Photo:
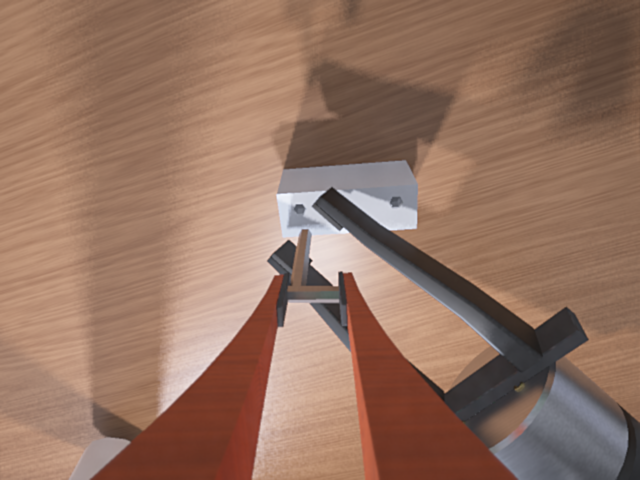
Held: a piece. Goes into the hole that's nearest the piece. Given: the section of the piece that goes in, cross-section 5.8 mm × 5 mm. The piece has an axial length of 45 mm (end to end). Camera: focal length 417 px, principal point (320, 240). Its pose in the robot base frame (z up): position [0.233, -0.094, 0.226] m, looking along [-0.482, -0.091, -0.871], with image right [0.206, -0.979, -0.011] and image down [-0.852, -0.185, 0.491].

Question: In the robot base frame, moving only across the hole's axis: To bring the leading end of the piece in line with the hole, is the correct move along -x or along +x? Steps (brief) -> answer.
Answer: Move right ≈ -3.9 mm, along [0.09, -1.00, 0.00]
Move farther from the camera ≈ 3.5 mm, along [-1.00, -0.09, 0.00]
x: -3.9 × 0.09 + 3.5 × -1.0 = -3.9 mm
Answer: -x
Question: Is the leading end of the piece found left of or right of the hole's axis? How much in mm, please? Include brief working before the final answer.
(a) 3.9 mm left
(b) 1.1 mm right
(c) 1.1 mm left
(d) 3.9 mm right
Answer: Leading end at (305, 233), hole at (299, 209)
Gap along the axis ≈ 31.0 mm
Pushed straight in, it lands at (308, 203)
Its miss has a component of 7.8 px right
Scale that way ≈ 2.0 px/mm
Offset = 7.8 / 2.0 = 3.9 mm
Answer: d
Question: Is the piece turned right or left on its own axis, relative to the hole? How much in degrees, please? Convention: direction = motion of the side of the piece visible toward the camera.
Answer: right, 2°
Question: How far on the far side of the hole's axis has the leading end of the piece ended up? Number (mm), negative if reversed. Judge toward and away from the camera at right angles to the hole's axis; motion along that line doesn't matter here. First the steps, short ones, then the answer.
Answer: Leading end at (305, 233), hole at (299, 209)
Gap along the axis ≈ 31.0 mm
Pushed straight in, it lands at (308, 203)
Its miss has a component of 6.3 px closer to the camera
Scale that way ≈ 1.82 px/mm
Offset = 6.3 / 1.82 = 3.5 mm
Answer: -3.5
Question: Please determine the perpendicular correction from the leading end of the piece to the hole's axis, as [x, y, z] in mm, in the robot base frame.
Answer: [-3.8, 3.6, 0.0]
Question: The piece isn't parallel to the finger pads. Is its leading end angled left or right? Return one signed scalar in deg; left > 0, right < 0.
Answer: -3
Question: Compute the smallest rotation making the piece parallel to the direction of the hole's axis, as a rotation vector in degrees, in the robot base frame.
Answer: [1, 2, 0]
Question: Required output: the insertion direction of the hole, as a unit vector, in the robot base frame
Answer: [0.00, 0.00, -1.00]
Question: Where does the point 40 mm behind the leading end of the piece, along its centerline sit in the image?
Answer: (297, 290)
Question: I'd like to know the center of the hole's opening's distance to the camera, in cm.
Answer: 21.0 cm
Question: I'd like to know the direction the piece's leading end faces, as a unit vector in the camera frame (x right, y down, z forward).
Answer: [0.04, -0.52, 0.85]
